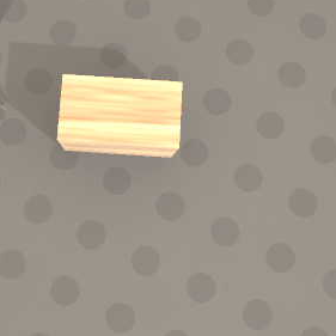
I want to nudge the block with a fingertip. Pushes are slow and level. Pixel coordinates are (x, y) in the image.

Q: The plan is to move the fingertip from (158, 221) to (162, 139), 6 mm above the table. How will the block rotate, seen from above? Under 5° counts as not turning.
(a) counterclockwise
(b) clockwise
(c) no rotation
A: a
